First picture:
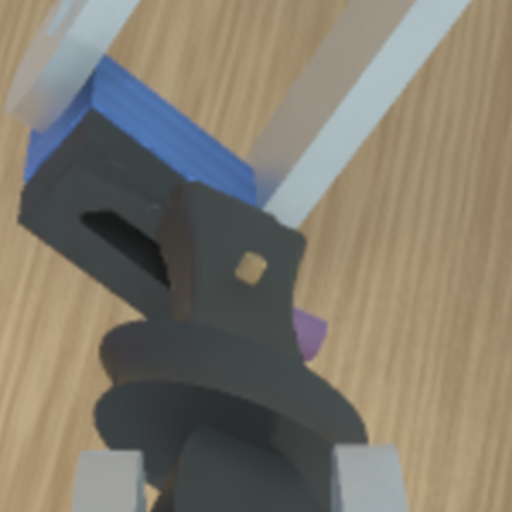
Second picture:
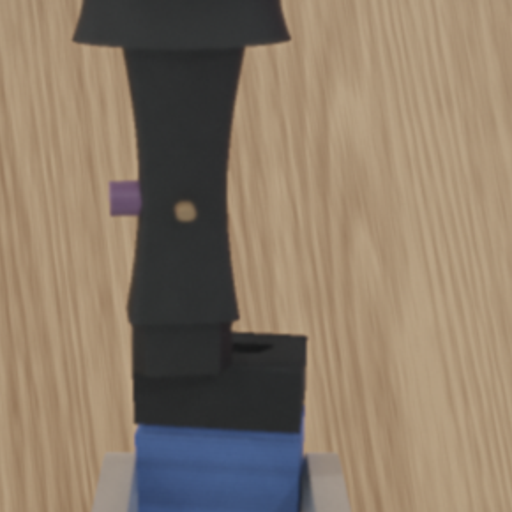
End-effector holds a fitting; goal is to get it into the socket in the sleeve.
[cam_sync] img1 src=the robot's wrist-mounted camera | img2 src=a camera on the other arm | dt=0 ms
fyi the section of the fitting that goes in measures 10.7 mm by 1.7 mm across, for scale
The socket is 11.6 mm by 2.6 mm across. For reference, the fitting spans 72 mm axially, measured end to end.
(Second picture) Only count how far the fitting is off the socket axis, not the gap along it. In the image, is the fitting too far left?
Yes
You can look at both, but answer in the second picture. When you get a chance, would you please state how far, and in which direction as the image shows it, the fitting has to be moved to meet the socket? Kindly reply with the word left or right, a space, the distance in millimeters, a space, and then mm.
right 4 mm
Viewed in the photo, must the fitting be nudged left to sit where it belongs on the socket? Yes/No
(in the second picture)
No
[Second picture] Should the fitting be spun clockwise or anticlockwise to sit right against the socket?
clockwise
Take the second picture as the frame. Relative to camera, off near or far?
Near
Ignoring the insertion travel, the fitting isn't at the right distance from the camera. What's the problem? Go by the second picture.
It's too close to the camera.
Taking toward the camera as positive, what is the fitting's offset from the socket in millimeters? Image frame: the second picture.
7 mm
